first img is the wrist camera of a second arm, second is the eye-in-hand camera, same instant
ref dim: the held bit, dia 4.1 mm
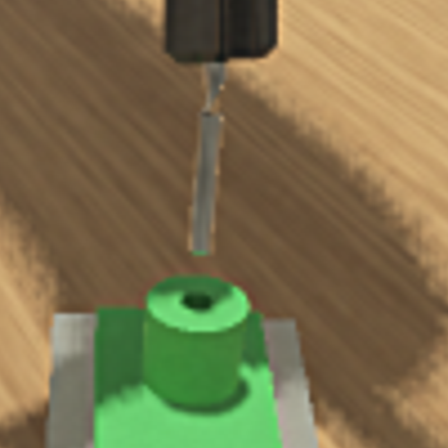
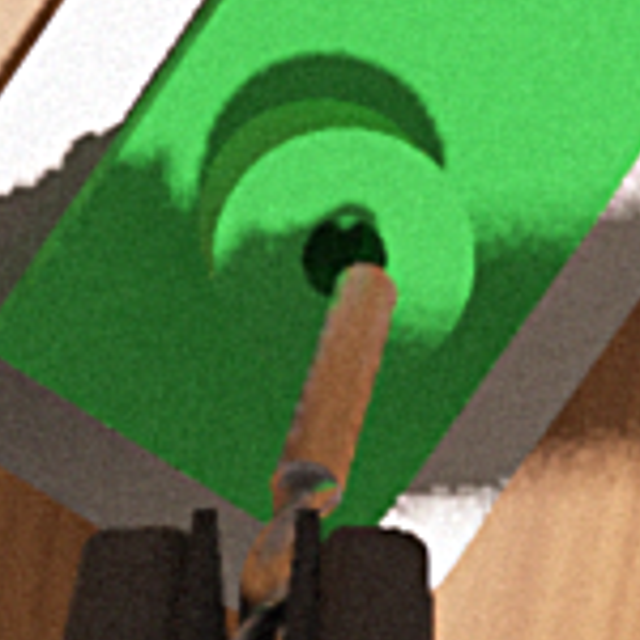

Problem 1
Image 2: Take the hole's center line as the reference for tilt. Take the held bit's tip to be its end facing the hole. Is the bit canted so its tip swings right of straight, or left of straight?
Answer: Right
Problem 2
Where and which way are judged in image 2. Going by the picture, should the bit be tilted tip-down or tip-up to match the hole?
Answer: tip-down
